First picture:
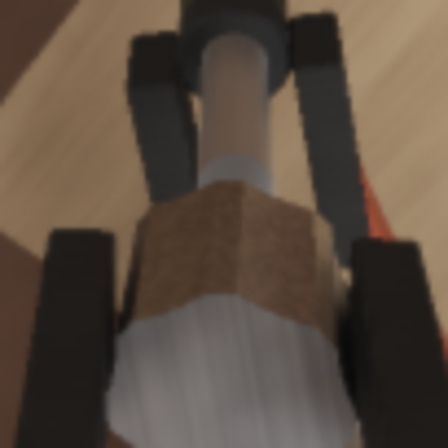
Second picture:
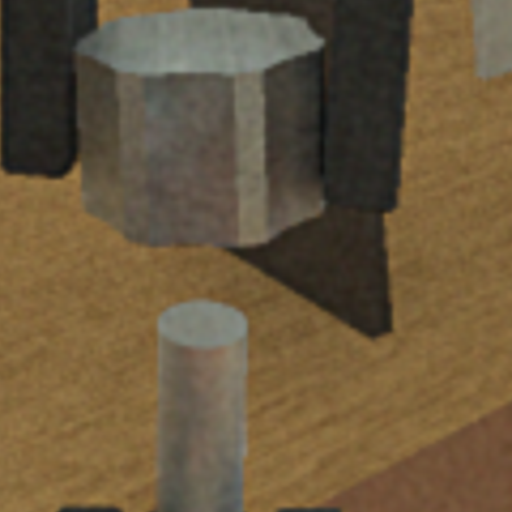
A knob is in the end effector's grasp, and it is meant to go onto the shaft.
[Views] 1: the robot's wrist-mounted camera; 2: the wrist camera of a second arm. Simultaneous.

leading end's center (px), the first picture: (235, 274)
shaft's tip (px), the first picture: (235, 187)
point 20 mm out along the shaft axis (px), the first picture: (237, 333)
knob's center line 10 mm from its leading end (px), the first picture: (230, 355)
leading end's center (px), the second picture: (204, 197)
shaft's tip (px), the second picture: (202, 323)
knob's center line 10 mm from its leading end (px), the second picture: (200, 92)
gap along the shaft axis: 12.5 mm
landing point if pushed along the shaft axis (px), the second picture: (202, 324)
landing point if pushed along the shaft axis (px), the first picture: (234, 188)
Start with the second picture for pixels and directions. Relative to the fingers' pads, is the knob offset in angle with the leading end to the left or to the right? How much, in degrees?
4° right
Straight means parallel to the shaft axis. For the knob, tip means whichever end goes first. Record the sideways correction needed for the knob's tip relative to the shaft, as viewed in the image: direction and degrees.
Left, 3°
